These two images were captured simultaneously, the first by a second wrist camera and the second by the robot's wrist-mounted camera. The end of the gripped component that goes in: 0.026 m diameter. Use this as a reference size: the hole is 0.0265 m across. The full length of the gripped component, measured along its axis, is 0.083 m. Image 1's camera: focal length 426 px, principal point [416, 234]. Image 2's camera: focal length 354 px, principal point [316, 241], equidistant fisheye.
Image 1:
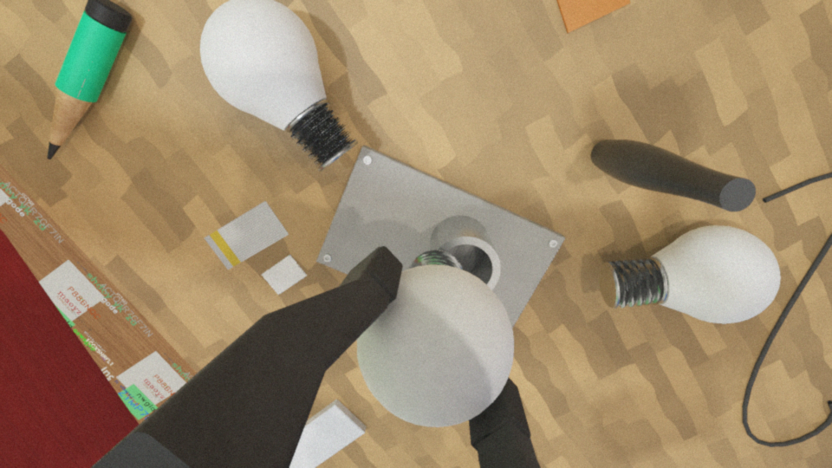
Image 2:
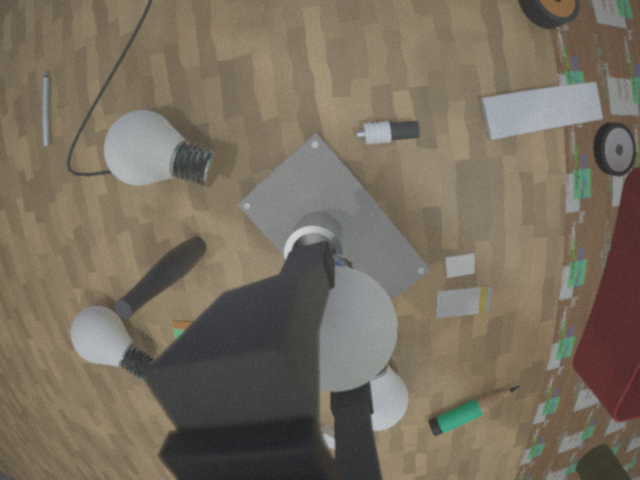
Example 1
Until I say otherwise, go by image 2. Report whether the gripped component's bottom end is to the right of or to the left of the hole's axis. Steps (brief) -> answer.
Leading end at [334, 274], hole at [313, 254]
Gap along the axis ≈ 10.6 mm
Pushed straight in, it lands at [334, 267]
Its miss has a component of 23.1 px to the right
Scale that way ≈ 1.72 px/mm
Offset = 23.1 / 1.72 = 13.4 mm
Answer: right

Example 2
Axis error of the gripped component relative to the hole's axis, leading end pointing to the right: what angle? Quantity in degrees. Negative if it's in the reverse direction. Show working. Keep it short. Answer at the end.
Leading end at [334, 274]
50 mm back along its center line: [334, 320]
If it were straight, that would be at [331, 319]
The difference has a component of 2.7 px to the right
At about 2.34 px/mm, that's 2.7 / 2.34 = 1.2 mm
Its tail end leans asin(1.2 / 50) = 1° that way, so its leading end points to the left
Answer: -1

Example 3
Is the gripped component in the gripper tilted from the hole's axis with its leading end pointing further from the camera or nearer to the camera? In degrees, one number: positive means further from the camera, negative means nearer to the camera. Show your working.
If it were straight, the gripped component would be seen about 22° from end-on
It's seen about 23° from end-on
Its tail end leans 23 - 22 = 1° further from the camera, so its leading end points nearer to the camera
Answer: -1

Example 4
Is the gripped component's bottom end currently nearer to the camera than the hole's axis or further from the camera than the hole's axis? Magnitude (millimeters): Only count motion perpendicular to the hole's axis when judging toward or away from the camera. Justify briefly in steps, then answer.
Image 2: leading end at [334, 274], hole at [313, 254]
Image 1: leading end at [435, 274], hole at [465, 270]
Let g be the gap along the axis, d the offset away from image 2's camera, and s the offset to the right in image 2
s ≈ 13.4 mm
In image 2 it looks 8.1 mm out along the axis: 0.34 g + 0.94 d - 0.09 s = 8.1
In image 1 it looks -0.7 mm out along the axis: 0.39 g - 0.92 d + 0.06 s = -0.7
Solving: g = 10.5 mm, d = 6.1 mm
Answer: further, 6.1 mm
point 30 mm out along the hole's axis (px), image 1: [471, 297]
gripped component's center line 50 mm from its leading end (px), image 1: [434, 331]
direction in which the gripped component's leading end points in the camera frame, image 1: [0.05, -0.30, 0.95]
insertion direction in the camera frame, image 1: [0.03, -0.30, 0.95]
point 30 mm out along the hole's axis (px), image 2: [308, 274]
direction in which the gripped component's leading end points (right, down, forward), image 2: [0.05, -0.30, 0.95]
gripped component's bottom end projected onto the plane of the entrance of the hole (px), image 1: [435, 266]
